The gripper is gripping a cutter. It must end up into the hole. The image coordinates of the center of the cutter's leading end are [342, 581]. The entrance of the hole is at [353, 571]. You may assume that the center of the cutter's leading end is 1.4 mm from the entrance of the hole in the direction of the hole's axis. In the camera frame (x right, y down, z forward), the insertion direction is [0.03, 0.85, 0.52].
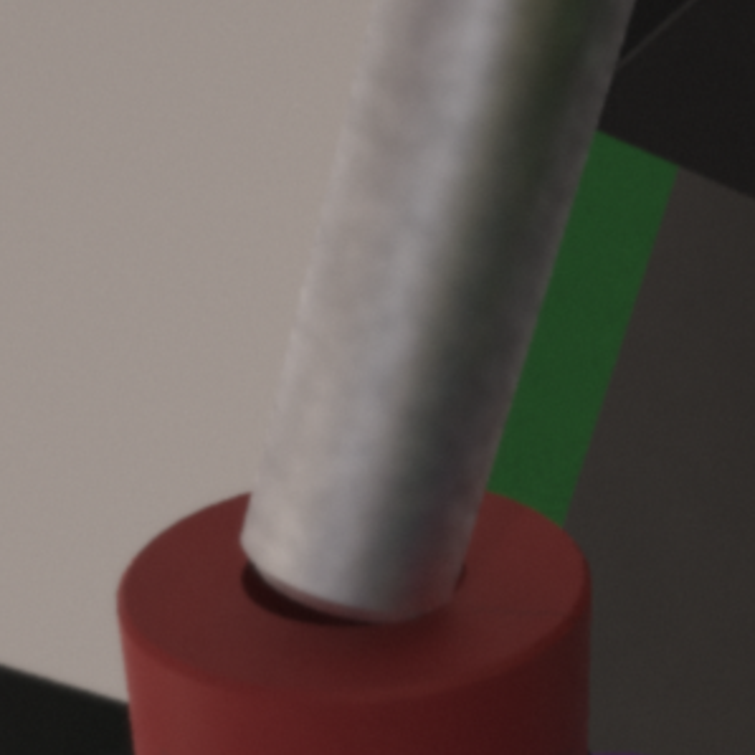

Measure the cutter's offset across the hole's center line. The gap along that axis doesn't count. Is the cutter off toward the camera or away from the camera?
toward the camera

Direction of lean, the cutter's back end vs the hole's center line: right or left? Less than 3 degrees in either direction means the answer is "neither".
right

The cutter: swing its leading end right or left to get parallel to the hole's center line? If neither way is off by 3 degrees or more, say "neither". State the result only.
right

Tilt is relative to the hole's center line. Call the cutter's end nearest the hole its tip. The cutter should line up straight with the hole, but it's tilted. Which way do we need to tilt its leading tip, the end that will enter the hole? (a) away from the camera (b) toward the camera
a

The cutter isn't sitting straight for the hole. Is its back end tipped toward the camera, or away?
Away
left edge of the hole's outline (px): [241, 577]
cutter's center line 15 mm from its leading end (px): [425, 283]
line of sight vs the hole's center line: 63 degrees
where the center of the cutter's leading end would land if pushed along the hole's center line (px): [344, 607]
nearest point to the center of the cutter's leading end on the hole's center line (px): [352, 546]
